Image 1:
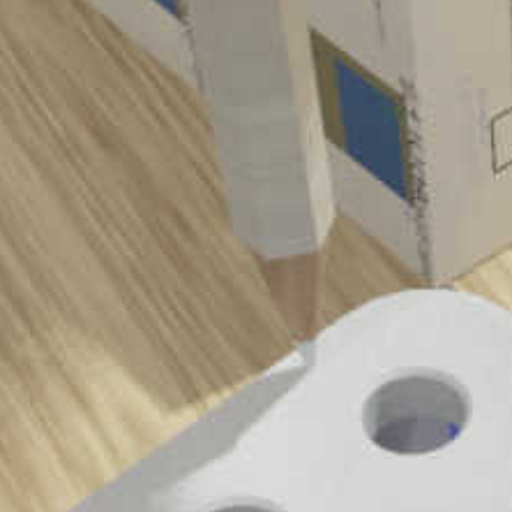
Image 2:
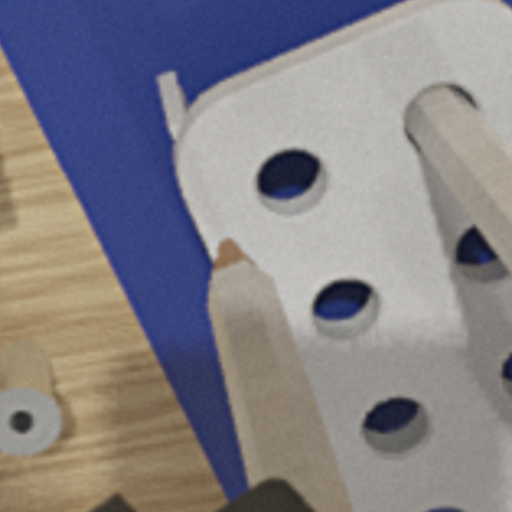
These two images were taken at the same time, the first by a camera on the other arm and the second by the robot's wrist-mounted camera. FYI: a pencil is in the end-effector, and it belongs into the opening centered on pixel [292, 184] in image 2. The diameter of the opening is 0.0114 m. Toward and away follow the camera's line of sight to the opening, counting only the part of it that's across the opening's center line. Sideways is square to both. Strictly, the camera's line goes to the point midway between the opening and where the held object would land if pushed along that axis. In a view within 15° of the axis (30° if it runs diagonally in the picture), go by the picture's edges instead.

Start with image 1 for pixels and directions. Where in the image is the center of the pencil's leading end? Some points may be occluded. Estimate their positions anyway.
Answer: (310, 365)
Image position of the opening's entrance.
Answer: (413, 410)
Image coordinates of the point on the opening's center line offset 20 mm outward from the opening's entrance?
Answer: (396, 272)
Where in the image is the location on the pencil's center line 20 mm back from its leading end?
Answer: (285, 226)
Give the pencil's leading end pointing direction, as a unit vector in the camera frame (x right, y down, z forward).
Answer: [-0.01, 0.61, 0.79]
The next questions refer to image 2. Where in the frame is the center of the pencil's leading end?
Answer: (223, 234)
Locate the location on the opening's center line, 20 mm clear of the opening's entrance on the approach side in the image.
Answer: (315, 237)
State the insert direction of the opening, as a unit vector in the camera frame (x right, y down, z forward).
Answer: [-0.01, -0.39, 0.92]
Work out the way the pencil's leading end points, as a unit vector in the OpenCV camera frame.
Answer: [-0.02, -0.39, 0.92]
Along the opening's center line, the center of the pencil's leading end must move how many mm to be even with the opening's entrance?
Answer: 0 mm
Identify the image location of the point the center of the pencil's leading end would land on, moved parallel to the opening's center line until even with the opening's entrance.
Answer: (223, 233)
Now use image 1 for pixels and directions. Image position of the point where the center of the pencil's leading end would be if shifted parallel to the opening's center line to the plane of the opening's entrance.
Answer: (310, 366)
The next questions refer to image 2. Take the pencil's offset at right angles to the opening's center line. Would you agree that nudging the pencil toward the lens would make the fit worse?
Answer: No
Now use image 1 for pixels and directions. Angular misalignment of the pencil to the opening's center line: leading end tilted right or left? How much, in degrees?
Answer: 0°
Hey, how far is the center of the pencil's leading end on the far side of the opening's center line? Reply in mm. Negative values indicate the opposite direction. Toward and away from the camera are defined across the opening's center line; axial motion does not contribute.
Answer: +8
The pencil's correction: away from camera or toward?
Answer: Toward the camera.
